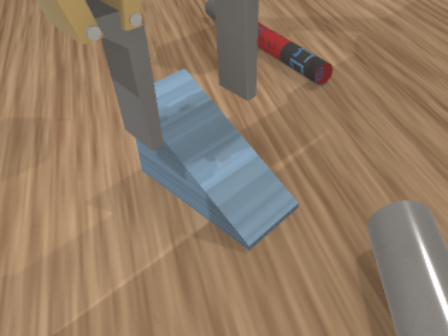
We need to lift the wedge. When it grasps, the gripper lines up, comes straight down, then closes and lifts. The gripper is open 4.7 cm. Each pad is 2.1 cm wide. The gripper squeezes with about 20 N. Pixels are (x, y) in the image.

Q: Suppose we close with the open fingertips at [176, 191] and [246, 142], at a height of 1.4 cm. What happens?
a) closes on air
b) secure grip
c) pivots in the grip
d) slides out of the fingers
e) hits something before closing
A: b
